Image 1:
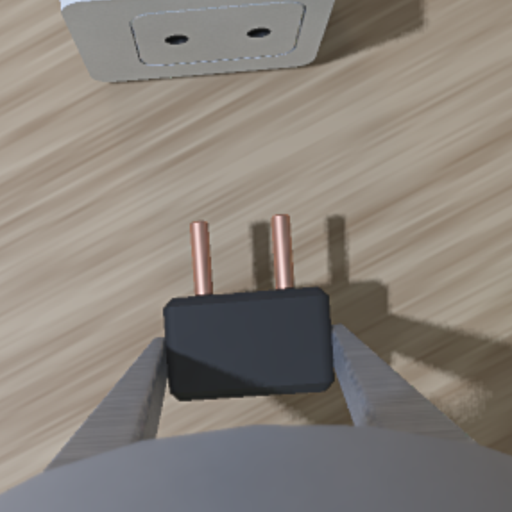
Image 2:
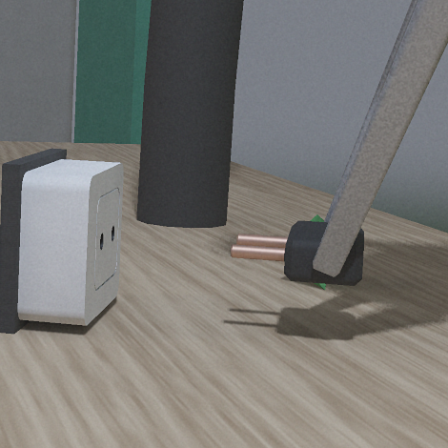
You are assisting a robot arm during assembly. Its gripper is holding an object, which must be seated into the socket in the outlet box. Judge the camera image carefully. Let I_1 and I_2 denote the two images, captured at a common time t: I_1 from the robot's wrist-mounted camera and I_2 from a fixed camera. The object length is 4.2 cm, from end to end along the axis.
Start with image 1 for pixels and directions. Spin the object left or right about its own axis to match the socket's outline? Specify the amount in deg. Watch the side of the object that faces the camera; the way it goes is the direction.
2° right

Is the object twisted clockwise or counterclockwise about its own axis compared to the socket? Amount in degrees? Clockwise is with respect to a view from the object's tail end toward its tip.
2° counterclockwise

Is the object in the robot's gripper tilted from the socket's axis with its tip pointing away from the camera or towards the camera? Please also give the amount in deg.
0°

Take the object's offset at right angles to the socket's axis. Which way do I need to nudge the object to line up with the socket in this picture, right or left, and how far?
Left, 2.0 mm

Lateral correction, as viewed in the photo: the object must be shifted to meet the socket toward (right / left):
Left
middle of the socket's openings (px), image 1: (217, 36)
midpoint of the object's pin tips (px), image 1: (239, 218)
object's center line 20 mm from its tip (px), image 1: (245, 304)
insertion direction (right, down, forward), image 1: [-0.07, -1.00, -0.04]
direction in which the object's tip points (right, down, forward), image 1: [-0.07, -1.00, -0.04]
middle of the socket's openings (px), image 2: (107, 237)
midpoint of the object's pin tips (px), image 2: (234, 245)
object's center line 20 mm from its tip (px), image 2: (295, 249)
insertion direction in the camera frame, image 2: [-0.97, -0.06, 0.22]
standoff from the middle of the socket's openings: 4.22 cm
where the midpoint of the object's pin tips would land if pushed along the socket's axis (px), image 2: (108, 236)
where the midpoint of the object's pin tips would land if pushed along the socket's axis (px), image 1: (226, 35)

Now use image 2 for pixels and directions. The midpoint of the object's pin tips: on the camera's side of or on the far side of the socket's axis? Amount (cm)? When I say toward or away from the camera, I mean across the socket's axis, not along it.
0.20 cm to the far side

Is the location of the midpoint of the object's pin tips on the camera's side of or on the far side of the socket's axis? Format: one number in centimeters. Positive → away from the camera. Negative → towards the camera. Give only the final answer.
0.20
